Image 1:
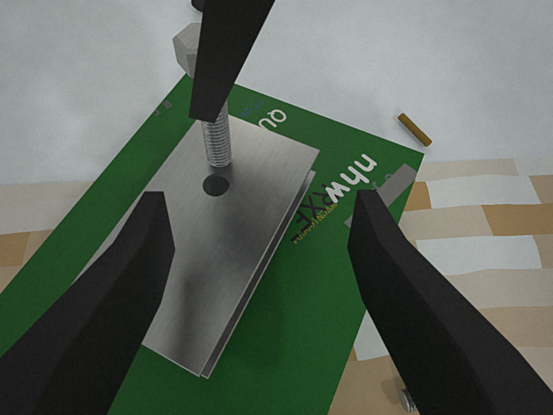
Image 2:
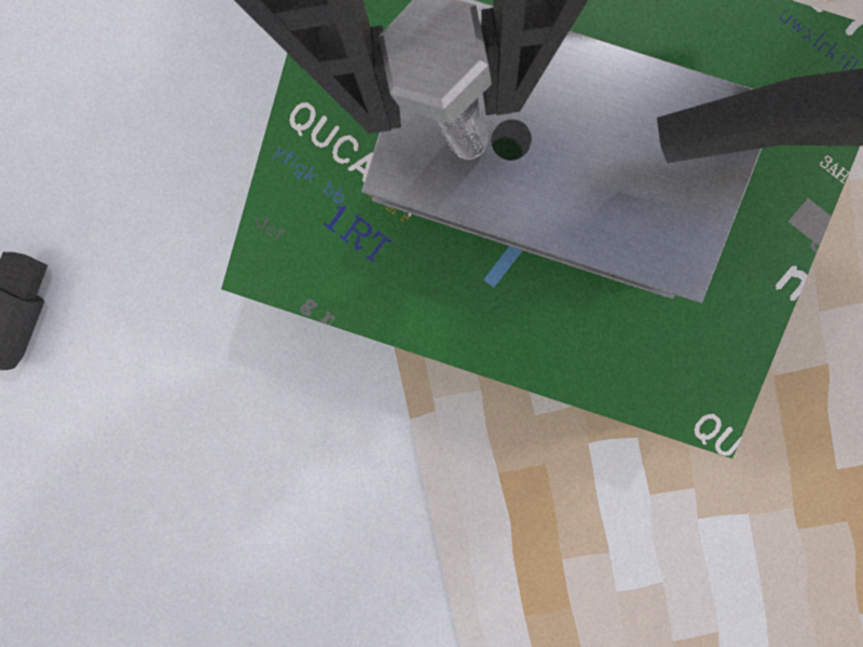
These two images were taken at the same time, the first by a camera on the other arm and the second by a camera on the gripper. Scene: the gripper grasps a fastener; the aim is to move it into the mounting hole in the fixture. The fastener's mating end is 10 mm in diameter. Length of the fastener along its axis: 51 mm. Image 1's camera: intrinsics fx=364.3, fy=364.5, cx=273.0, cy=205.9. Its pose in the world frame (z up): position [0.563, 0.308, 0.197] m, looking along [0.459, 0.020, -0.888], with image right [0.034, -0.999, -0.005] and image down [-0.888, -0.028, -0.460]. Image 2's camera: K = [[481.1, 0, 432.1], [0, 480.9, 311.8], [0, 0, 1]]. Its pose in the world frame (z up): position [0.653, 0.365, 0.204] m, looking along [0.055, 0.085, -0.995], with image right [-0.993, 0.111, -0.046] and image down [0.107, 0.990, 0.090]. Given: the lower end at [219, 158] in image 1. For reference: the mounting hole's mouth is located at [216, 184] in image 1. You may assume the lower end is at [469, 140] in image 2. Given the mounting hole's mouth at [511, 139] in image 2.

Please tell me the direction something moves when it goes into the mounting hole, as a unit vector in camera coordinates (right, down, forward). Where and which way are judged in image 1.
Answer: [0.00, 0.46, 0.89]
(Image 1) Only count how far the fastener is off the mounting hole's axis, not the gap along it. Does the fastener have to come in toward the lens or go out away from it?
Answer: in
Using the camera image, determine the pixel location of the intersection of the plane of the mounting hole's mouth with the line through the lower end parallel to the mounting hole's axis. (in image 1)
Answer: [220, 161]
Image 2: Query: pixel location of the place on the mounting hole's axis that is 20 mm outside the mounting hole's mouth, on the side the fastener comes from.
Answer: [522, 115]
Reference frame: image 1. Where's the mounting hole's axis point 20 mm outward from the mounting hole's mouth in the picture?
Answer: [207, 154]
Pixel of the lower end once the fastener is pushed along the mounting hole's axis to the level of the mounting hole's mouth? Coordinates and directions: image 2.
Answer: [469, 142]
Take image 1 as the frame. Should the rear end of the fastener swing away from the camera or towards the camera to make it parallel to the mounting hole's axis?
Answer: Towards
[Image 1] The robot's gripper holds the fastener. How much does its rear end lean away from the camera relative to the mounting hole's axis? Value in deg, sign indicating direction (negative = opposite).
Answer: 7.1
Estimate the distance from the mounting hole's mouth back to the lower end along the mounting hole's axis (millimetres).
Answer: 2.2 mm
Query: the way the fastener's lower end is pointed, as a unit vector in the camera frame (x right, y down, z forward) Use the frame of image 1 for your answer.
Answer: [-0.03, 0.58, 0.82]
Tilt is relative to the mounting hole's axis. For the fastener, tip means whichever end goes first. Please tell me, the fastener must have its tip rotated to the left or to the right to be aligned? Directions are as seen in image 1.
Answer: To the right.
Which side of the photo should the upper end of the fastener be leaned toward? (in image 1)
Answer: The left.
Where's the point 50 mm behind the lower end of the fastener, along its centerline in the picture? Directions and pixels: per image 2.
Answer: [432, 50]
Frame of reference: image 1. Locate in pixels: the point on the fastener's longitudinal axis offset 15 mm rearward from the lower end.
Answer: [216, 130]
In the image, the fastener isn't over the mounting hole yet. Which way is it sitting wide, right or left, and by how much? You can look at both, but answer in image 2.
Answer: Left, 10.9 mm
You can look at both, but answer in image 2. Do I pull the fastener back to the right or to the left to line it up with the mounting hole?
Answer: right
